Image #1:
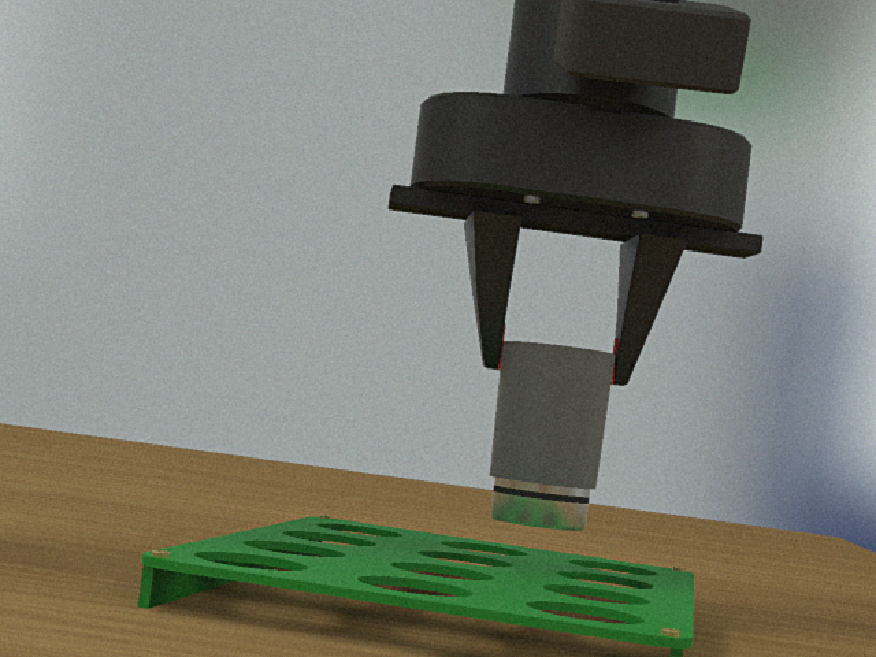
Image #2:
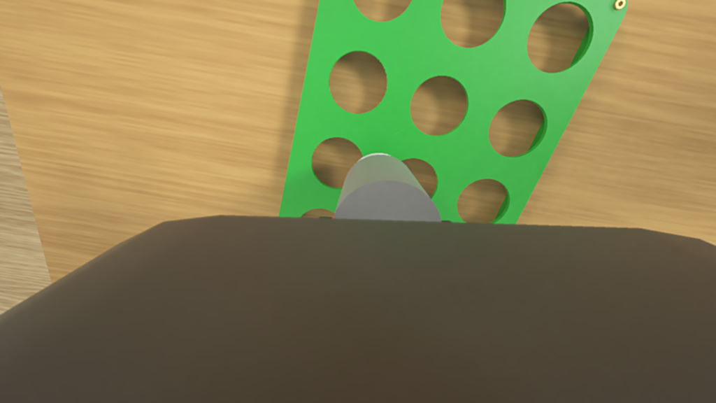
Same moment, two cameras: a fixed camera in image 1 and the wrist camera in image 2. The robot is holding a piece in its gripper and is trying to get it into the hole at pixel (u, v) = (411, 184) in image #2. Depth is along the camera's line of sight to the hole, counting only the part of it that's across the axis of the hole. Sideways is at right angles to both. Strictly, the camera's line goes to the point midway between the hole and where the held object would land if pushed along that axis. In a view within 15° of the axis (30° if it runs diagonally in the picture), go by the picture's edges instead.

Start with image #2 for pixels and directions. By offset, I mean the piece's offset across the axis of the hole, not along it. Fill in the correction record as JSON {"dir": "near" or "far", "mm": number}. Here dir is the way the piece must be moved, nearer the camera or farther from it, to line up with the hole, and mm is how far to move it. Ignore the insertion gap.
{"dir": "far", "mm": 13.3}
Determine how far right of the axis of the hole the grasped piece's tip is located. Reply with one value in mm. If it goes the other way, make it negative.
-16.8
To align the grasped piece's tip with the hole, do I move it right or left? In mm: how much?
Right, 16.8 mm
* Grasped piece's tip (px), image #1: [537, 524]
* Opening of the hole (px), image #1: [465, 558]
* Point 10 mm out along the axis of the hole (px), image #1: [469, 527]
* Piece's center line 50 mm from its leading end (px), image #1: [556, 367]
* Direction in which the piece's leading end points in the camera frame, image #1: [-0.13, 0.99, -0.06]
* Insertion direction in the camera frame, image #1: [-0.13, 0.99, -0.05]
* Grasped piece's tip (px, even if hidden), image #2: [377, 180]
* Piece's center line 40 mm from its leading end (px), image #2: [382, 212]
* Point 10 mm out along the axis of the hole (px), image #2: [414, 189]
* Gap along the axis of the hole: 14.1 mm
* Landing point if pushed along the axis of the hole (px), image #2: [376, 173]
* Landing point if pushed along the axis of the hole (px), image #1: [531, 568]
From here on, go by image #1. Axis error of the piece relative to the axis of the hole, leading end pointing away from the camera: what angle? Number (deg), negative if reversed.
-1
